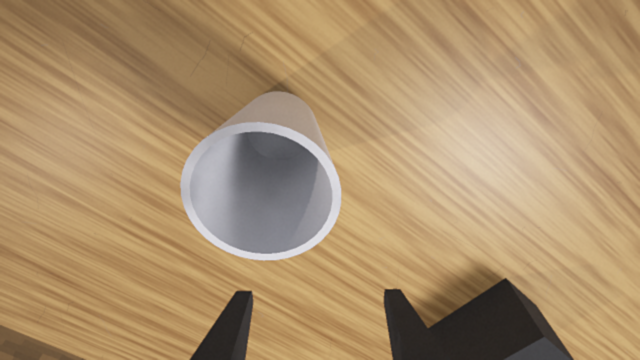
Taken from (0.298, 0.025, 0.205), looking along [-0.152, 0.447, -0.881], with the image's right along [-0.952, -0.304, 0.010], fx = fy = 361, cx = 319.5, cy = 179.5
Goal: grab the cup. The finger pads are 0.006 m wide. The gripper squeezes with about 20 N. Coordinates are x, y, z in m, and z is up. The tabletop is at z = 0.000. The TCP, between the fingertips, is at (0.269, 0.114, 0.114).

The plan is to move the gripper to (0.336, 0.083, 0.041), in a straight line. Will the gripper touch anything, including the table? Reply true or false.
true
